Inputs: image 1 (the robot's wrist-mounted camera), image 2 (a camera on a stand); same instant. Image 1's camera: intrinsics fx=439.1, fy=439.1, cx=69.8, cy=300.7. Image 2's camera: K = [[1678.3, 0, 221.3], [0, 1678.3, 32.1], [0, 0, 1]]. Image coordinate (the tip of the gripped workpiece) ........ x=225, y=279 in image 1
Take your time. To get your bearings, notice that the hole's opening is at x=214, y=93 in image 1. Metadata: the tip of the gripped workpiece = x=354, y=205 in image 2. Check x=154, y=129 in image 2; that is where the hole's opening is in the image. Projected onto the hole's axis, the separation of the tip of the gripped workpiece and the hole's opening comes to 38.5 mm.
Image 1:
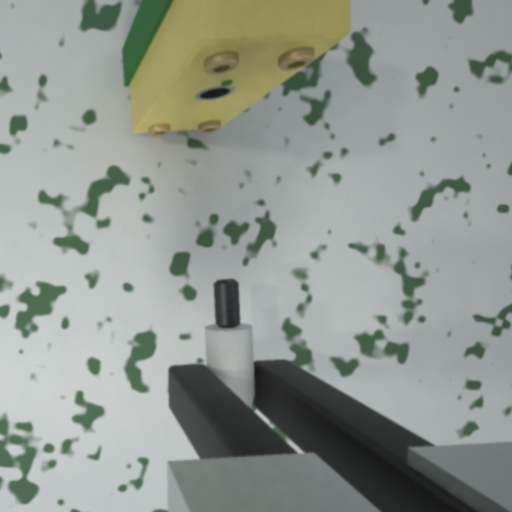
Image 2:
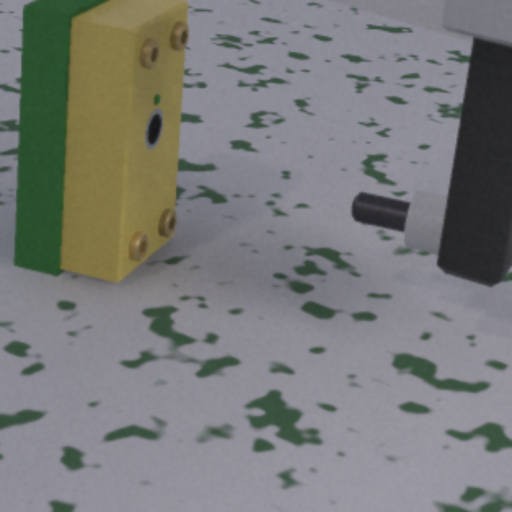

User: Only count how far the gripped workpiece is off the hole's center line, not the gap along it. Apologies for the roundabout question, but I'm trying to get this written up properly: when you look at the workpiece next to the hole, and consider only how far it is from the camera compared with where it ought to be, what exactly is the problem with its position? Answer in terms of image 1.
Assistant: It's too far from the camera
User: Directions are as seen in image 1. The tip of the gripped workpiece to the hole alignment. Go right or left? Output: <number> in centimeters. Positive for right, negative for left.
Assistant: -0.05
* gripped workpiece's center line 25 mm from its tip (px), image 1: x=230, y=385
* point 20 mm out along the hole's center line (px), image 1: x=219, y=194
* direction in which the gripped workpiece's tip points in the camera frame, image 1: [-0.08, -0.99, -0.10]
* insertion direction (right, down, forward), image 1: [-0.08, -0.99, -0.10]
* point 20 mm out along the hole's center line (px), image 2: x=254, y=150
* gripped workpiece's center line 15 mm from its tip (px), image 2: x=435, y=223
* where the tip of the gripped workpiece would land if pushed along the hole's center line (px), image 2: x=160, y=162
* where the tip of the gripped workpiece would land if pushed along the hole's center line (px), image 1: x=217, y=105
